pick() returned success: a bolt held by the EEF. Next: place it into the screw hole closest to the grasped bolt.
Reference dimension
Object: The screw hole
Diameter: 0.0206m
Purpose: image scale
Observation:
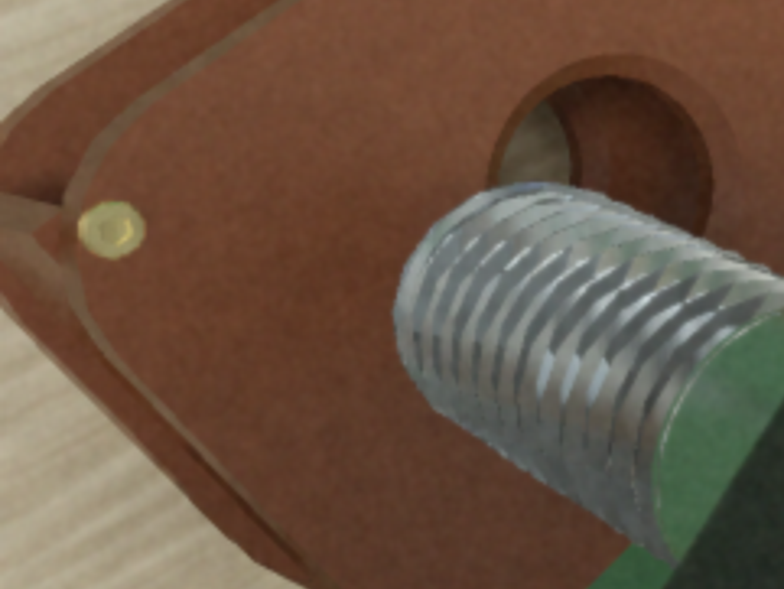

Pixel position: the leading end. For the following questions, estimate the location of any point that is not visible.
(519, 302)
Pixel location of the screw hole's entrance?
(621, 191)
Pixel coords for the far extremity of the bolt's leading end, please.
(625, 317)
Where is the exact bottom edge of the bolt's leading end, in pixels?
(486, 415)
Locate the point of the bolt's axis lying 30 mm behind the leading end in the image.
(724, 412)
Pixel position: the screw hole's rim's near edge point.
(511, 169)
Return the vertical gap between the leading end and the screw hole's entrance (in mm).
17 mm
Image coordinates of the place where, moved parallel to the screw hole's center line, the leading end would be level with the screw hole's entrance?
(423, 279)
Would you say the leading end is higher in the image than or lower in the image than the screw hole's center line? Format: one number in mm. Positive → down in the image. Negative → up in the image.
10
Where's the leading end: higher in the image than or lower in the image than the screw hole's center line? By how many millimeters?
Lower, 10 mm
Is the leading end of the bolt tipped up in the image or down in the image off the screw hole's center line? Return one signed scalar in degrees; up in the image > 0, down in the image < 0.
8
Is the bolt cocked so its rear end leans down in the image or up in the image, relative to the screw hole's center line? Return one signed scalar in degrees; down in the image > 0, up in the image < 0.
8
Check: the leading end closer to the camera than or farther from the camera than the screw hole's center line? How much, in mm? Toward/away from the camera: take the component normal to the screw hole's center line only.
Closer, 16 mm
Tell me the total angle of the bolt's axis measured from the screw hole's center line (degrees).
8 degrees
